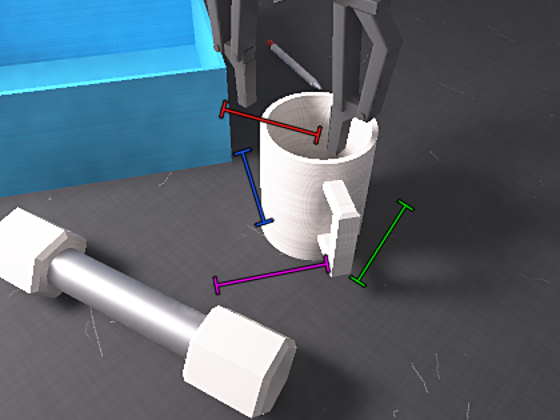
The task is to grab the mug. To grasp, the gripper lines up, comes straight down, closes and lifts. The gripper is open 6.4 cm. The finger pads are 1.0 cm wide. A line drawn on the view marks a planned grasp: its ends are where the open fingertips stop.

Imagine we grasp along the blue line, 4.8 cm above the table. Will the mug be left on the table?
Yes
